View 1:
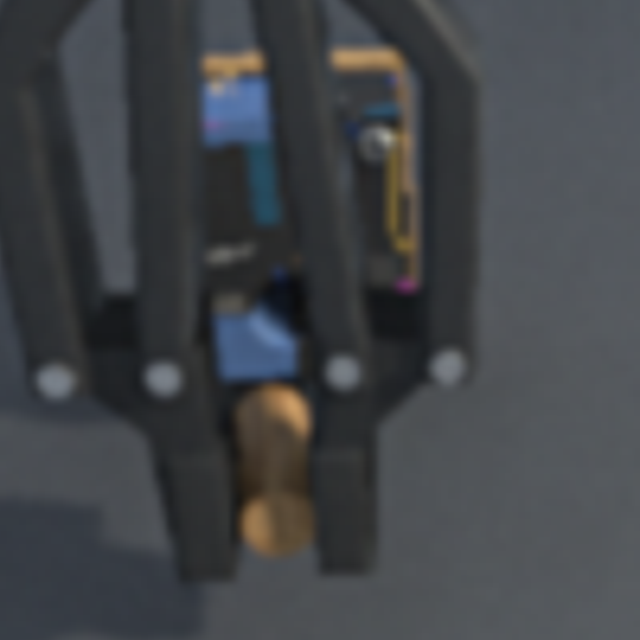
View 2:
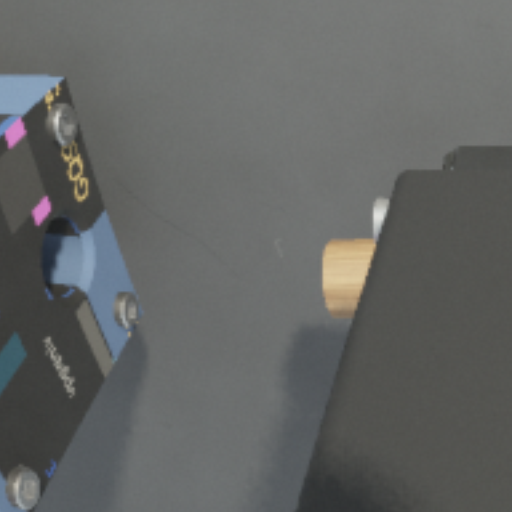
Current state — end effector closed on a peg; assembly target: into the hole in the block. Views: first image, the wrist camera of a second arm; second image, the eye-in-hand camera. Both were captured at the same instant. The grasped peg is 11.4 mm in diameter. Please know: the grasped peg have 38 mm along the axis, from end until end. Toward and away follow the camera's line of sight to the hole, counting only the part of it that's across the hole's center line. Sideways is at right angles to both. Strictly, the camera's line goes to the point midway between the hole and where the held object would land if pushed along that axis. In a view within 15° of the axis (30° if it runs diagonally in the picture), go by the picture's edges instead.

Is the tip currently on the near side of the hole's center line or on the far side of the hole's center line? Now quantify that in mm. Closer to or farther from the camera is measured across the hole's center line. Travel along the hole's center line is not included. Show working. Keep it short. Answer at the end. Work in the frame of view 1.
View 1: tip at (271, 416), hole at (288, 310)
View 2: tip at (334, 279), hole at (69, 257)
Let g be the gap along the axis, d the offset away from view 1's camera, and s the offset to the right in view 1
s ≈ -2.2 mm
In view 1 it looks 18.5 mm out along the axis: 0.39 g + 0.92 d + 0.01 s = 18.5
In view 2 it looks 37.1 mm out along the axis: 0.84 g + 0.47 d - 0.28 s = 37.1
Solving: g = 42.2 mm, d = 2.3 mm
=> far side, 2.3 mm
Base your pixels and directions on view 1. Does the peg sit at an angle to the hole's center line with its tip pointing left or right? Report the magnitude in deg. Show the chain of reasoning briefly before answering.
Tip at (271, 416)
30 mm back along its center line: (278, 499)
If it were straight, that would be at (267, 500)
The difference has a component of 11.2 px right
At about 6.44 px/mm, that's 11.2 / 6.44 = 1.7 mm
Its tail end leans asin(1.7 / 30) = 3° that way, so its tip points left
=> left, 3°
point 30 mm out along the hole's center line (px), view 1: (286, 375)
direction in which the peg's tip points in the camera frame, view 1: [-0.22, -0.49, 0.85]
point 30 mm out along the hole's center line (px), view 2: (246, 271)
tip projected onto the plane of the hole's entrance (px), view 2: (79, 262)
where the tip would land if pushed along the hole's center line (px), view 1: (277, 320)
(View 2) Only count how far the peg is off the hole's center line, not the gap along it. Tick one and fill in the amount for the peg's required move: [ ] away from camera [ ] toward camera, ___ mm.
Toward camera, 3.1 mm
